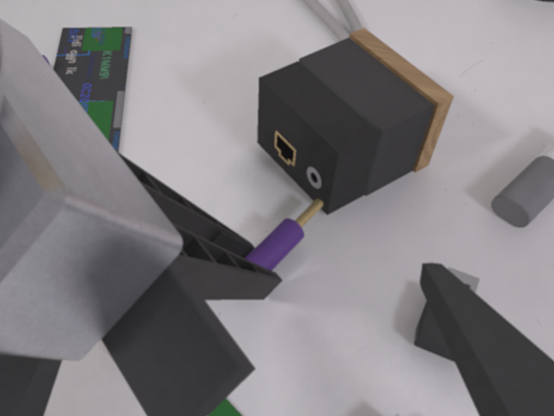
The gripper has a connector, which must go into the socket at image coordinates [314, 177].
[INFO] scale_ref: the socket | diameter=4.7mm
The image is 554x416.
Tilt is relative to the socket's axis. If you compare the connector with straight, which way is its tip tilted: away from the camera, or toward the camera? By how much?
Away from the camera, 9 degrees
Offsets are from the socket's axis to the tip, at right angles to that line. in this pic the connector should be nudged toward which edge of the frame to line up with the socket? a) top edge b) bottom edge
a
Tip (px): [320, 202]
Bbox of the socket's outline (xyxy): [310, 172, 317, 183]
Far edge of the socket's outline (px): [311, 179]
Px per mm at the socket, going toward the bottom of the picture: 2.5
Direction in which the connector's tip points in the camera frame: [0.63, -0.65, 0.42]
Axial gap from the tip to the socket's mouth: 2.2 mm
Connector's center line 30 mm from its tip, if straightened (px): [259, 234]
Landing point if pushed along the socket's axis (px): [324, 199]
